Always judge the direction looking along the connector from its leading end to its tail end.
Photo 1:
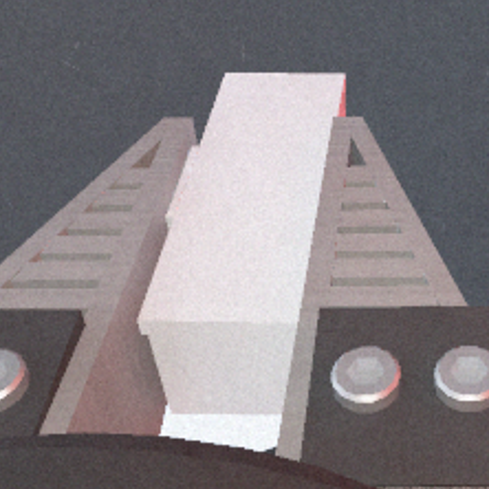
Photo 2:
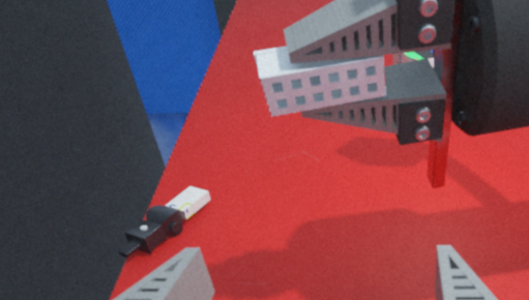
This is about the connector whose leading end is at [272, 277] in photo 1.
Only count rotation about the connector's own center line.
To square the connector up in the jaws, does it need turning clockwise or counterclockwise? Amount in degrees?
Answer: Clockwise, 2 degrees

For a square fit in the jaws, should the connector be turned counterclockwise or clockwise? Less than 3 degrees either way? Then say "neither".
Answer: neither
